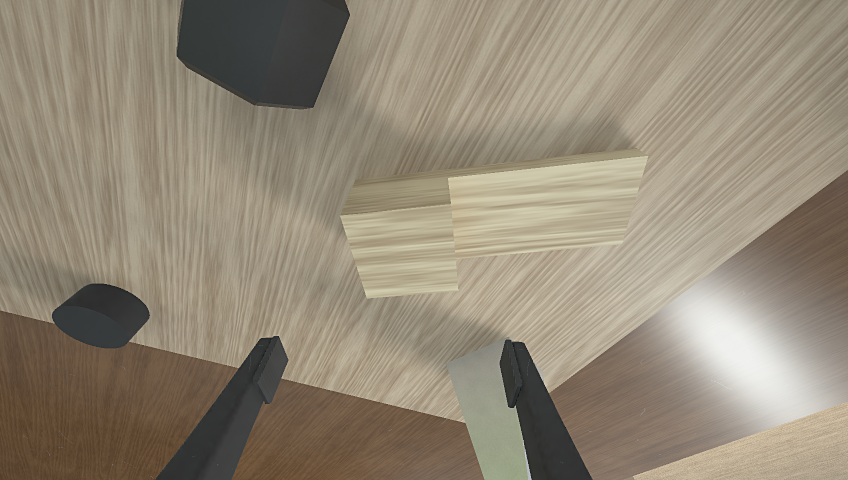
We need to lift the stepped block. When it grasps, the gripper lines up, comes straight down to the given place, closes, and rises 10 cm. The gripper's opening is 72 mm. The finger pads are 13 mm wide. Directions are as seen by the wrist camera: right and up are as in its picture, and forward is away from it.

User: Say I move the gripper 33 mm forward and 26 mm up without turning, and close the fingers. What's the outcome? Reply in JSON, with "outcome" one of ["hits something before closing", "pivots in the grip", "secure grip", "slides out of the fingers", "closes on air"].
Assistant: {"outcome": "closes on air"}

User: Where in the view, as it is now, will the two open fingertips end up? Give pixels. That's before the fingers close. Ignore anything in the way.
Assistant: [318, 263] and [484, 265]

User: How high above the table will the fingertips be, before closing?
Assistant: 43 mm

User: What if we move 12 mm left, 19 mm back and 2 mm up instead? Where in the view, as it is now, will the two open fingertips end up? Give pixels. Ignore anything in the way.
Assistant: [210, 362] and [474, 366]

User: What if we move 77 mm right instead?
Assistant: [517, 347] and [735, 351]

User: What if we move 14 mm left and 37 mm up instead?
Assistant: [242, 234] and [459, 238]
